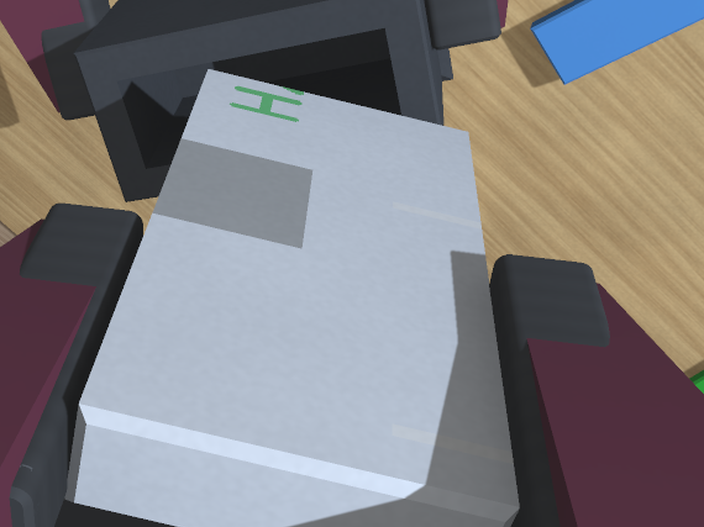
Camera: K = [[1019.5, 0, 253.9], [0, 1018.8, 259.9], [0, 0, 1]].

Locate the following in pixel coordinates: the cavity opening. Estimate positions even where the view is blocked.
[258, 102]
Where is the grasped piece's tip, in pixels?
[328, 133]
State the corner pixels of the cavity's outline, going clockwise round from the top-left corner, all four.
[116, 80], [384, 27], [403, 124], [145, 168]
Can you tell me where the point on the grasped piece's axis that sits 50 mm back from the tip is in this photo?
[295, 417]
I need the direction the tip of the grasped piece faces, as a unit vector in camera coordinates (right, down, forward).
[0.11, -0.55, 0.83]
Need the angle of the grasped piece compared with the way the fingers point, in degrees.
0°
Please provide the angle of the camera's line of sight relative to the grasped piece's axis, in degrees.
26°
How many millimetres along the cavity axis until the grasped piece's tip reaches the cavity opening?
5.0 mm
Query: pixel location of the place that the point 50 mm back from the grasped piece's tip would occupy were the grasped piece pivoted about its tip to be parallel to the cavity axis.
[279, 398]
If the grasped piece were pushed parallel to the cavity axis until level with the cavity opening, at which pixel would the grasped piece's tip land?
[331, 116]
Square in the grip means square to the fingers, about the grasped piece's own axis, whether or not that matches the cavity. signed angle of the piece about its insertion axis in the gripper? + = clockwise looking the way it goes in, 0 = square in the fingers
+8°
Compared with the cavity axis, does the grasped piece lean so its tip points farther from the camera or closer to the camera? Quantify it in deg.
Closer, 2°
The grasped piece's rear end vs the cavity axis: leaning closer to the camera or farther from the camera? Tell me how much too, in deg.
Farther, 2°
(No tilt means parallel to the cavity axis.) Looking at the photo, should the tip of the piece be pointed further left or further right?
It should be pointed further right.
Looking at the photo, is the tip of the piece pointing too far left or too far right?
It's pointing too far left.
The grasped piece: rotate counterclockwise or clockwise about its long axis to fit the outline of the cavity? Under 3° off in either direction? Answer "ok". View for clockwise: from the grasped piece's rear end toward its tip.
Counterclockwise
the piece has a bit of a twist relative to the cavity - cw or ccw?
cw
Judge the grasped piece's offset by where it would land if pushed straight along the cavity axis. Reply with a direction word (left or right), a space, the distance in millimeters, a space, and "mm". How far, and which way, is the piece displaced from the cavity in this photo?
right 9.2 mm
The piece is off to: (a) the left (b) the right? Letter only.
b
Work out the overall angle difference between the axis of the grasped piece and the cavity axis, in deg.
2°
